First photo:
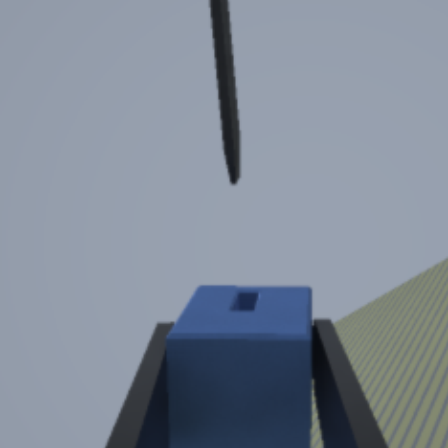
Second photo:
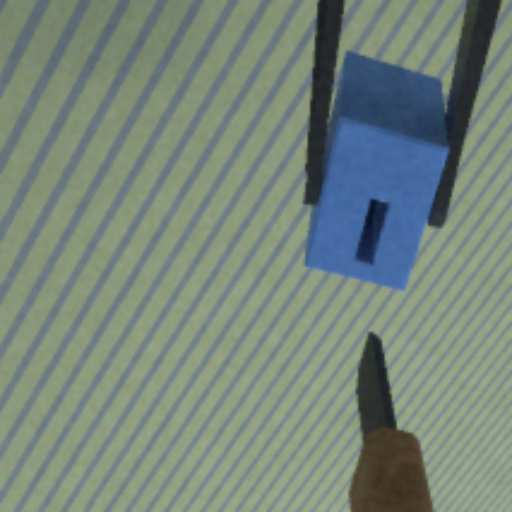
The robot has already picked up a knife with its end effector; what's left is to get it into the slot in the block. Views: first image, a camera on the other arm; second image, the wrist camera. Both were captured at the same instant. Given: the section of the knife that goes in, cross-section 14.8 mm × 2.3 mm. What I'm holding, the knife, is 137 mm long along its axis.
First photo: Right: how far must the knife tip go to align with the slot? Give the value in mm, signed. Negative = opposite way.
2.0

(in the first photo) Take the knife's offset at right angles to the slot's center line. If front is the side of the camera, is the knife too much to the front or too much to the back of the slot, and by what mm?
Too much to the back, 19.2 mm.

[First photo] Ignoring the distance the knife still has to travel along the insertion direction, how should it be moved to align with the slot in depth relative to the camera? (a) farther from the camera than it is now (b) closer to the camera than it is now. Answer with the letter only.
b

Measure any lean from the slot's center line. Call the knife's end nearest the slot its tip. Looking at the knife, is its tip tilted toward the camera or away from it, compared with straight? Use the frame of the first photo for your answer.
away

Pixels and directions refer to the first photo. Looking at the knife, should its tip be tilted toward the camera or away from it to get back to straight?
toward

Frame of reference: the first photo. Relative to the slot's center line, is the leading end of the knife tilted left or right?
right

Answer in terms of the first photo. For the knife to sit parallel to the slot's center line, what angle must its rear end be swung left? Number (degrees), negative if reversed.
-5
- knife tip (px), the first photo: (235, 180)
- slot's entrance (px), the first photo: (245, 299)
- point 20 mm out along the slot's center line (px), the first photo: (245, 206)
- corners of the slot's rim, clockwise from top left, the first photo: (238, 290), (259, 290), (253, 310), (231, 310)
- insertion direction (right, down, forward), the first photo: [-0.01, 0.98, 0.18]
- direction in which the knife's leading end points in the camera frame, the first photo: [0.07, 0.97, 0.25]
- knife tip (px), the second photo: (366, 349)
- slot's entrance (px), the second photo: (371, 232)
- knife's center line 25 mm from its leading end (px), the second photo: (374, 403)
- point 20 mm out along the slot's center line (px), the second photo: (370, 271)
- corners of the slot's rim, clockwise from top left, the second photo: (370, 199), (389, 204), (371, 265), (354, 260)
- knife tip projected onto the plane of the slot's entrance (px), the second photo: (367, 301)
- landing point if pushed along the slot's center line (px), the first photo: (236, 280)
